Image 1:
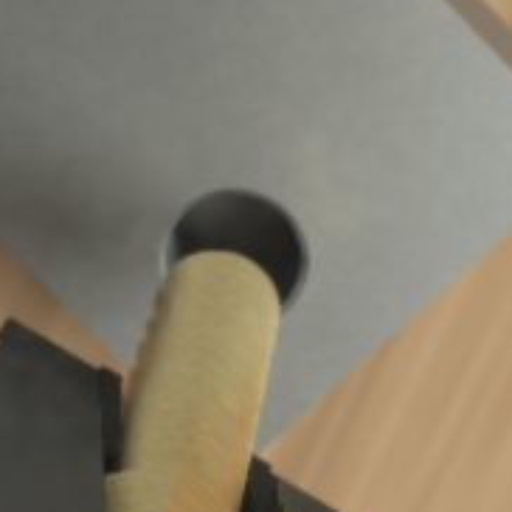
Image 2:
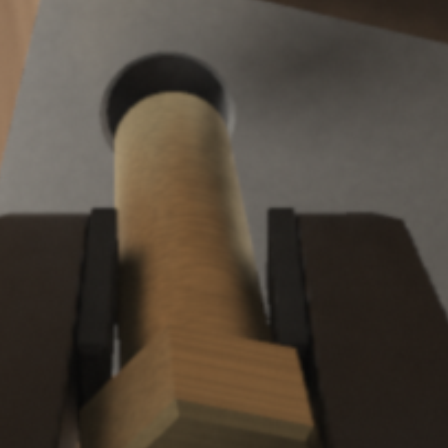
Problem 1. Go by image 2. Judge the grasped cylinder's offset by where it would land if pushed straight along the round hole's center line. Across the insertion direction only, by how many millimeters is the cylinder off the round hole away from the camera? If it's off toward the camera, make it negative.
-1.1 mm

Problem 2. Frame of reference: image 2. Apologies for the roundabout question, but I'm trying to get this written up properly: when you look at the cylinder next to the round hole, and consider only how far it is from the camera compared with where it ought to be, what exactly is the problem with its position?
It's too close to the camera

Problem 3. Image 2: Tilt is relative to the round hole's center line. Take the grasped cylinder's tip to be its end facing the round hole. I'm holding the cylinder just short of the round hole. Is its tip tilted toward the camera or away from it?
Away from the camera.

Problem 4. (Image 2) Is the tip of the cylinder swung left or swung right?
It's swung left.

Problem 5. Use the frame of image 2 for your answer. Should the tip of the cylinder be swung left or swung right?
It should be swung right.
